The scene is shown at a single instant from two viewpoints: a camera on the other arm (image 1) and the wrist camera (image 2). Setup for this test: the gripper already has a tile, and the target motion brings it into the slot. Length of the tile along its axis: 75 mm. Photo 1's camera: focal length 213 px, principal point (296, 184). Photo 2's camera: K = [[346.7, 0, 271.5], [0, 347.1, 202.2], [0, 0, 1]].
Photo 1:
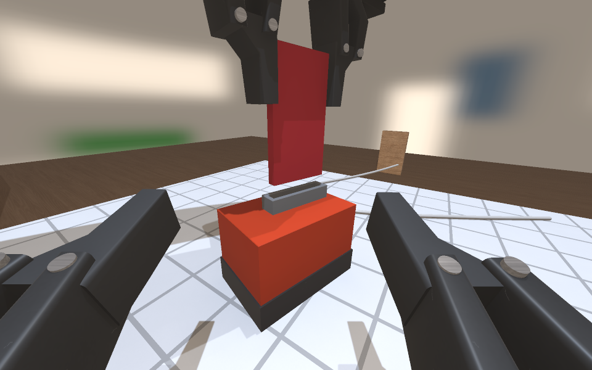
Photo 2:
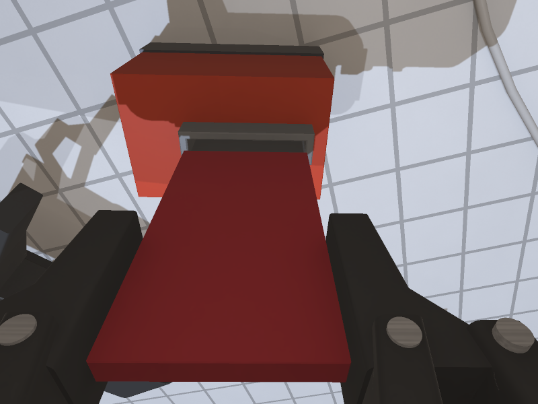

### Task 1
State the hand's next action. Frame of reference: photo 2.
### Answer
It's lined up and straight, so guide it straight in.
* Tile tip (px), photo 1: (297, 178)
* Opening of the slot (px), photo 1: (296, 189)
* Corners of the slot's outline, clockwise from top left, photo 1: (267, 194), (315, 182), (321, 184), (273, 198)
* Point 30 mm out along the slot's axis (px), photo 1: (297, 144)
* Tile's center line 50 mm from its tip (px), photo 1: (299, 97)
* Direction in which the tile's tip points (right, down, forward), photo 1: [-0.02, 0.94, 0.33]
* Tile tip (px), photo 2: (245, 159)
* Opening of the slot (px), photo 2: (246, 149)
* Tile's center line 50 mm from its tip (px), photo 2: (233, 261)
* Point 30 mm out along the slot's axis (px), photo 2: (241, 194)
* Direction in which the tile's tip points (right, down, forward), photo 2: [-0.01, -0.56, 0.83]
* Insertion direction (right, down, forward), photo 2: [-0.01, -0.56, 0.83]
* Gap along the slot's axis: 7.5 mm
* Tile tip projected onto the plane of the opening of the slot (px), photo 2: (247, 149)
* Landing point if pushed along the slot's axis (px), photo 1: (297, 189)
